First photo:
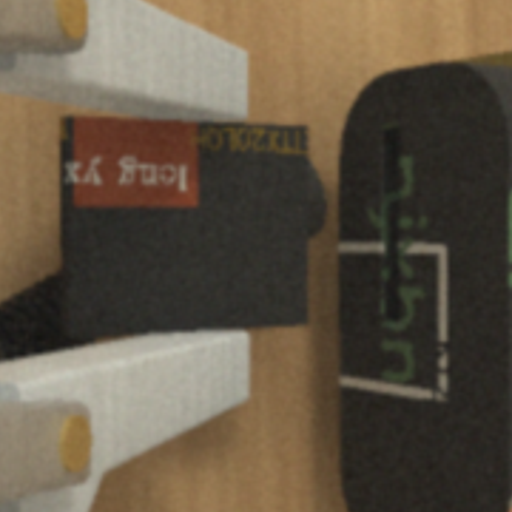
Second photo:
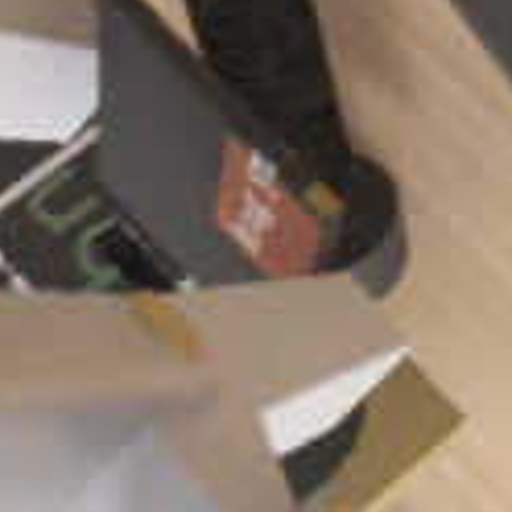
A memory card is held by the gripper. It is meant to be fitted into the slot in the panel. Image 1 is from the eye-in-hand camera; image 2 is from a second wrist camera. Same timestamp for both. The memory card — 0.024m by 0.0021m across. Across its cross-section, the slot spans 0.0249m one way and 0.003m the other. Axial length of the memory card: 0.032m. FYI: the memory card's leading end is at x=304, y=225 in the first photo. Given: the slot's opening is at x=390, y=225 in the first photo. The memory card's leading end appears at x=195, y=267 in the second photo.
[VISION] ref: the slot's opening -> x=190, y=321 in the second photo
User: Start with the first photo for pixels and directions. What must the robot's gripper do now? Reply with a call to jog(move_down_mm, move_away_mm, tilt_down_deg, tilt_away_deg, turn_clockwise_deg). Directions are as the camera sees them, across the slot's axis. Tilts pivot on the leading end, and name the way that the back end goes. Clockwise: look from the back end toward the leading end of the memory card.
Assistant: jog(0.0, 0.2, 0, 0, 0)
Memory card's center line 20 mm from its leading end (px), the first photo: x=160, y=226
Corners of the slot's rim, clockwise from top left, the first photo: x=382, y=127, x=397, y=126, x=398, y=324, x=382, y=322
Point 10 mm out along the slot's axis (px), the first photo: x=326, y=225
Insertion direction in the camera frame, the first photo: [0.86, -0.02, 0.52]
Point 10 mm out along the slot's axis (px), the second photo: x=195, y=281
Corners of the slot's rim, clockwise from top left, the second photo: x=91, y=236, x=116, y=218, x=291, y=409, x=267, y=429
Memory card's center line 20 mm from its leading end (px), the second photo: x=209, y=168
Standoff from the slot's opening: 14 mm
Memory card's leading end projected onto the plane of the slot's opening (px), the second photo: x=188, y=322
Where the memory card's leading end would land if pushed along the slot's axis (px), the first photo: x=391, y=225
